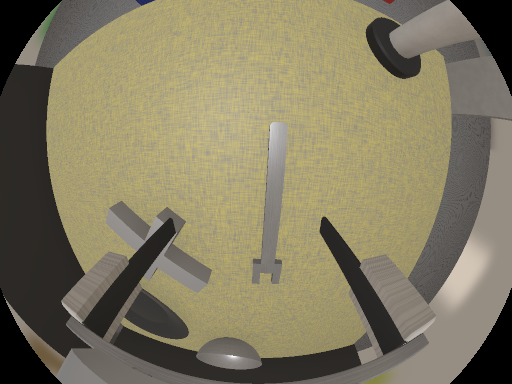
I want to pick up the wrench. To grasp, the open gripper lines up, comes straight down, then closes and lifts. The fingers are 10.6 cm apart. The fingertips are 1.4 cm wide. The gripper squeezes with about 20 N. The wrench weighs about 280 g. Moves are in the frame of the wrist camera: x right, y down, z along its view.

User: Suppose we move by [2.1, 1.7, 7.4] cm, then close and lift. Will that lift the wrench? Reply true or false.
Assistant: true

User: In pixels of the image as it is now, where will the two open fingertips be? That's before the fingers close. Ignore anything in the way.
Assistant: [221, 228] and [313, 226]
